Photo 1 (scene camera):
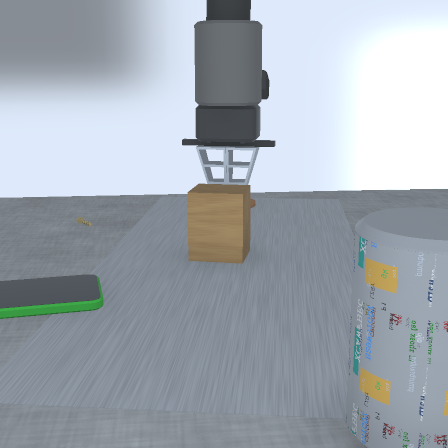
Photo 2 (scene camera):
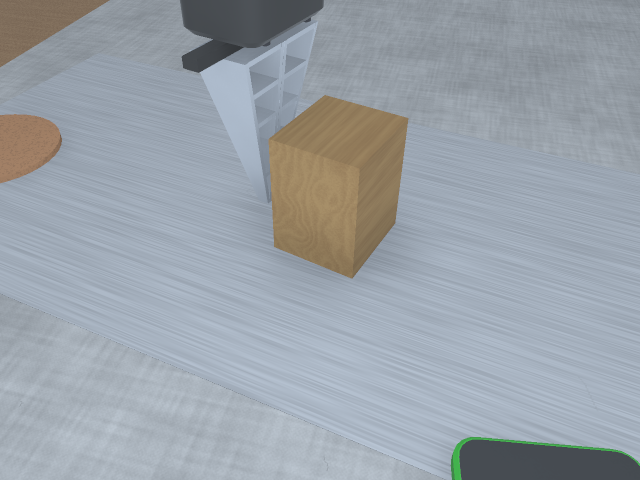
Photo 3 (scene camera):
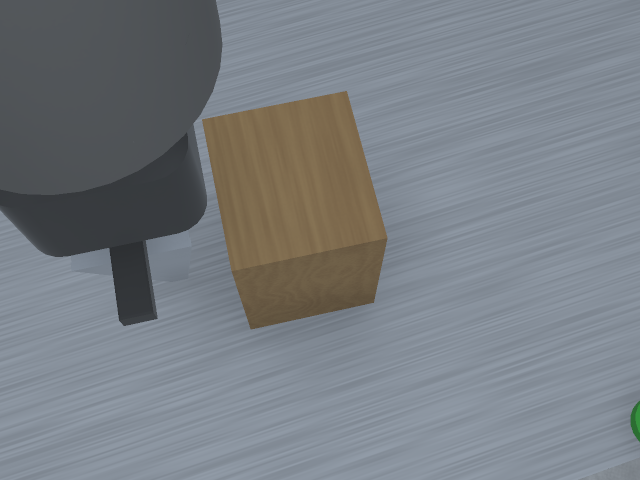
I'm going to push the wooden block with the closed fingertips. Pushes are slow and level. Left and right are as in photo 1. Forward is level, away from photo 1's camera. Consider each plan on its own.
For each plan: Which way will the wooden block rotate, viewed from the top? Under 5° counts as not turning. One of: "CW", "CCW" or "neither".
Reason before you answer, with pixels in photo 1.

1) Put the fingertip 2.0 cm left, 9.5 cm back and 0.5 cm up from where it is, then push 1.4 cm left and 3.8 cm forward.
Center of mass: [220, 222]
Path: [207, 258] to [193, 246]
Looking along the push, its line passes 2.8 cm left of the center of mass.
Pushing on the left turns it clockwise.
Answer: CW

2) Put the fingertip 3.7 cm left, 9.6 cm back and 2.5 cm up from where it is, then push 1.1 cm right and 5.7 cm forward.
Center of mass: [220, 222]
Path: [187, 236] to [202, 221]
Looking along the push, its line passes 1.9 cm left of the center of mass.
Pushing on the left turns it clockwise.
Answer: CW
